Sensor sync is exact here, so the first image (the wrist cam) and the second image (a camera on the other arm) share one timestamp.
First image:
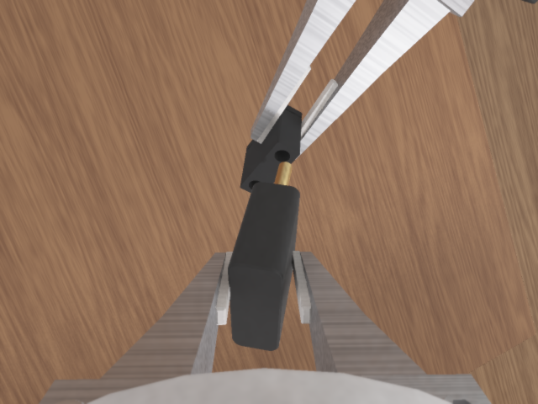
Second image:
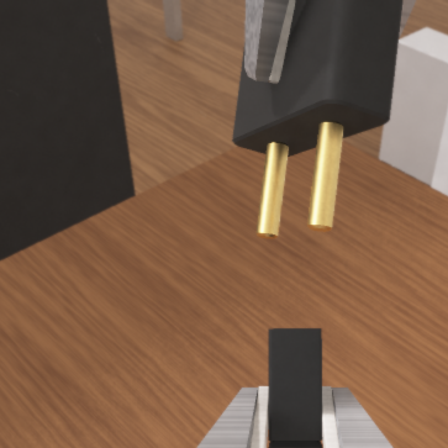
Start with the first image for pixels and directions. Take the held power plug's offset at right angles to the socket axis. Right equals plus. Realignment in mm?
-6.1 mm
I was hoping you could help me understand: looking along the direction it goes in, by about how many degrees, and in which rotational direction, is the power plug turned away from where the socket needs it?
31° counterclockwise
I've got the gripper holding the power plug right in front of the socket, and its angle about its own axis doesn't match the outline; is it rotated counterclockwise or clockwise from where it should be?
It's rotated 31° counterclockwise from where it should be.
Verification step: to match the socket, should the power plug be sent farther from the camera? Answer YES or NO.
YES
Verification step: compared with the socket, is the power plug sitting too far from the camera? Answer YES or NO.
NO
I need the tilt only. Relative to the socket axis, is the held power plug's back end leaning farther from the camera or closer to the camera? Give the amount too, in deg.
closer, 4°
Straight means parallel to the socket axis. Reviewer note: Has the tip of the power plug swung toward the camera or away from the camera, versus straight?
The tip has swung 4° away from the camera.
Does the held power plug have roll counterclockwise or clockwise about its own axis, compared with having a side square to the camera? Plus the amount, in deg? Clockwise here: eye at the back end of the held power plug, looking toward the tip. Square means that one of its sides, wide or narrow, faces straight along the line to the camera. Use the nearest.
counterclockwise, 7°
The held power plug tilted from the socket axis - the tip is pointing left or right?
right
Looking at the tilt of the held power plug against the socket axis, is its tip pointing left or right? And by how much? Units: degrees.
right, 6°
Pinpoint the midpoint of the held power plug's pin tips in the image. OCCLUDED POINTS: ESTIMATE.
(284, 188)
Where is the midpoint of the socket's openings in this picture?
(268, 171)
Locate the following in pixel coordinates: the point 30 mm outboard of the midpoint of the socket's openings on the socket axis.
(261, 234)
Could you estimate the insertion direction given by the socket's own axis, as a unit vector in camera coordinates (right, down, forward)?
[0.08, -0.74, 0.67]
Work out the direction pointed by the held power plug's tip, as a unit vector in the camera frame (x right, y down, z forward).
[0.18, -0.68, 0.71]
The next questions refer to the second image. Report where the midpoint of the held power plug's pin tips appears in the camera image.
(291, 233)
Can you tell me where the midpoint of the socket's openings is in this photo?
(294, 330)
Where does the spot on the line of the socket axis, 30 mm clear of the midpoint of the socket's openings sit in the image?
(293, 183)
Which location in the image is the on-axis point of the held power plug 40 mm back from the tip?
(316, 25)
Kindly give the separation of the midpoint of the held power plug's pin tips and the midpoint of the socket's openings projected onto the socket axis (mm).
17.6 mm
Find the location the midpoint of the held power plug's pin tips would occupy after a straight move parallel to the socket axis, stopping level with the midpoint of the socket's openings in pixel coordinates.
(291, 328)
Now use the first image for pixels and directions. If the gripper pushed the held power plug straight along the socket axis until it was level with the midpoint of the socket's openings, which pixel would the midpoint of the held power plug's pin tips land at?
(287, 152)
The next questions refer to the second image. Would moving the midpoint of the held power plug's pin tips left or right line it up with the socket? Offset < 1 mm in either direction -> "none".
none
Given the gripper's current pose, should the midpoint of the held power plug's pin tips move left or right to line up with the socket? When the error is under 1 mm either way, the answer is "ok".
ok
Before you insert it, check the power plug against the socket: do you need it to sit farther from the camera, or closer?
Farther
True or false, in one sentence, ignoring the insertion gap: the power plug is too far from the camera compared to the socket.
False, it is not too far from the camera.
